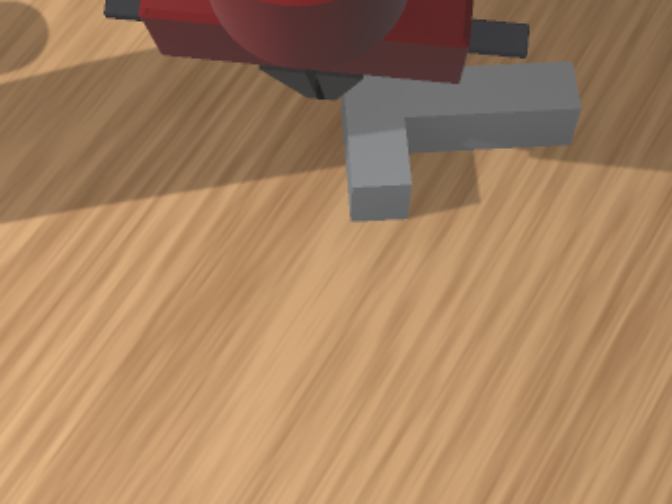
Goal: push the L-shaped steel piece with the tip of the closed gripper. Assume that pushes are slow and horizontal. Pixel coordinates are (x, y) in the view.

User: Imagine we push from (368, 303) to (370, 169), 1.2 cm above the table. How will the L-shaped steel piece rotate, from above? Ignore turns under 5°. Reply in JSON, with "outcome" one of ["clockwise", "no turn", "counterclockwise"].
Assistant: {"outcome": "clockwise"}

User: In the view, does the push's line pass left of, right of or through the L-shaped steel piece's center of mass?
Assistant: Left of it

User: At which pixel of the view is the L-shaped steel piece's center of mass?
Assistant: (438, 123)
